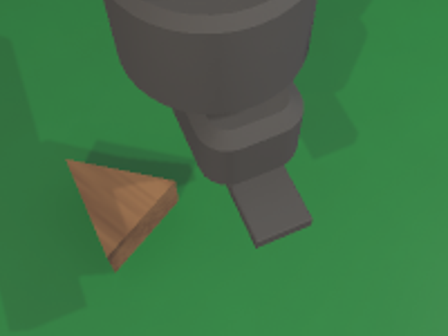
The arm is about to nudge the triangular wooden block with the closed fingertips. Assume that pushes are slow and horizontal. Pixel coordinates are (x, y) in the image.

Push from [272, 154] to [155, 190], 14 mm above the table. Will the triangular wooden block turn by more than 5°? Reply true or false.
false
